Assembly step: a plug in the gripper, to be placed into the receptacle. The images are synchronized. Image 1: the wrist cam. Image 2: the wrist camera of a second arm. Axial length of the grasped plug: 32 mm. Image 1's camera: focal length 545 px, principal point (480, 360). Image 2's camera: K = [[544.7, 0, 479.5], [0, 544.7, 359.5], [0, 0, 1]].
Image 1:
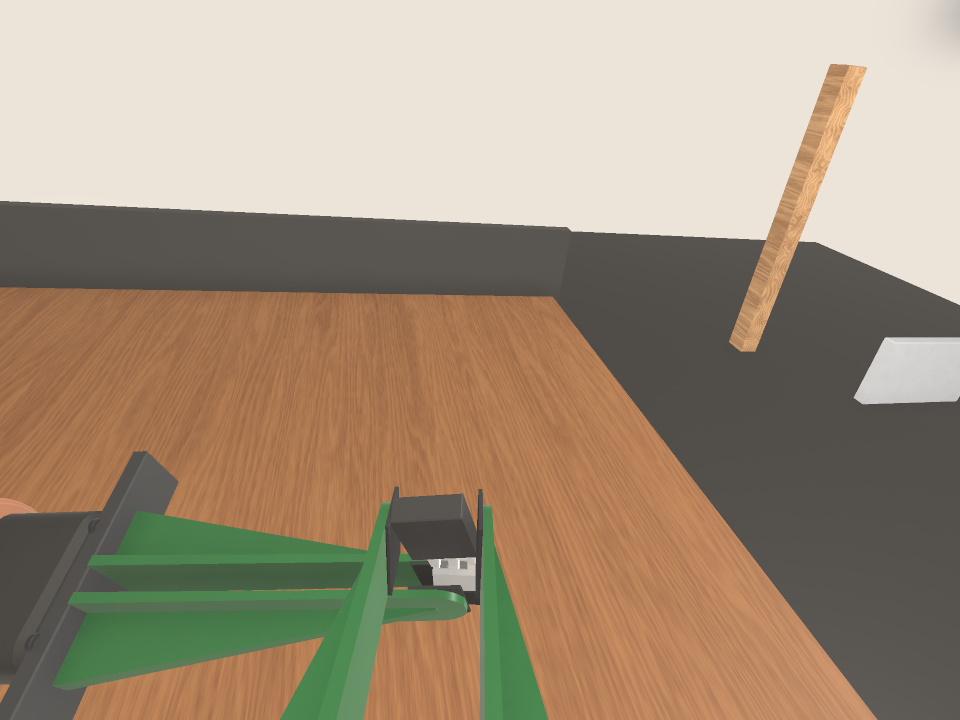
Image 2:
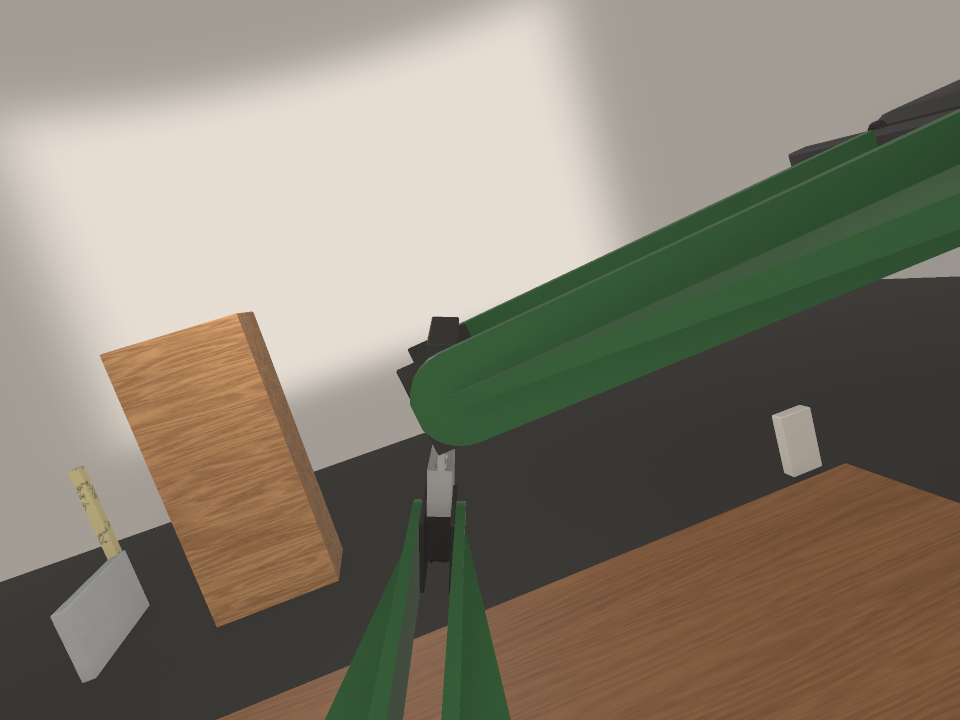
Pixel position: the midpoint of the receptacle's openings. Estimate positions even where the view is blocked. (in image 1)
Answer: (463, 564)

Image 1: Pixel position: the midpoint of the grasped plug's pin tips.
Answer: (453, 563)

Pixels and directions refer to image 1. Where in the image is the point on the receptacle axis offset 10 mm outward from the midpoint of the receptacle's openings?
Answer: (463, 549)

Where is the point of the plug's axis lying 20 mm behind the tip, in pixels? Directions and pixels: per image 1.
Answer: (437, 530)

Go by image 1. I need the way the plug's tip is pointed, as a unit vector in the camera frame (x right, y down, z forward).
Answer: [0.15, 0.66, 0.74]

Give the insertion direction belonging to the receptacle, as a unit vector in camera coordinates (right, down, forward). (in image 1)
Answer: [-0.03, 0.67, 0.74]

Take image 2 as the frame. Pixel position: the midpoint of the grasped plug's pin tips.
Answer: (442, 456)

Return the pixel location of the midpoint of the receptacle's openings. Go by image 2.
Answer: (441, 456)

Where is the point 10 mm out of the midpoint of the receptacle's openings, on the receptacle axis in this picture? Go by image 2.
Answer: (442, 417)

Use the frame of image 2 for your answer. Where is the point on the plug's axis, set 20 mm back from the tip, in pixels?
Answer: (443, 379)

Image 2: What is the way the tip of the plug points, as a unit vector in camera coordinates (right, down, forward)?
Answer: [-0.04, 0.91, 0.41]

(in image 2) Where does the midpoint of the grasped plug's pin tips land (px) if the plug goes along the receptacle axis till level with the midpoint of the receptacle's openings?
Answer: (442, 461)

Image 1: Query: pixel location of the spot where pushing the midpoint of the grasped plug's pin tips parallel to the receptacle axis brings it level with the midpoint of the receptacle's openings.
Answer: (453, 565)

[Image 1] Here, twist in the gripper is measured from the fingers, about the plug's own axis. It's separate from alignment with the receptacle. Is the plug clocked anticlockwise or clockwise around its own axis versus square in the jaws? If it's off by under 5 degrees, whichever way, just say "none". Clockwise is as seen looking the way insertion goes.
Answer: none

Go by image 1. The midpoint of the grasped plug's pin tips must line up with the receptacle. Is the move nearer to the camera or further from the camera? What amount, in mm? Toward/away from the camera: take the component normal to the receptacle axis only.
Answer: 0.1 mm further

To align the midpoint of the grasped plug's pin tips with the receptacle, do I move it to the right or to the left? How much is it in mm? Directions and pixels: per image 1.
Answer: 2.6 mm right

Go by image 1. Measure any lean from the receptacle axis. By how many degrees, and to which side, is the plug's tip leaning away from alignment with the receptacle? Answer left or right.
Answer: 11 degrees, right

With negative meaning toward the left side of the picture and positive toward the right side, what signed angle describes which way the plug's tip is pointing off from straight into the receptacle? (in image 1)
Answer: +11°
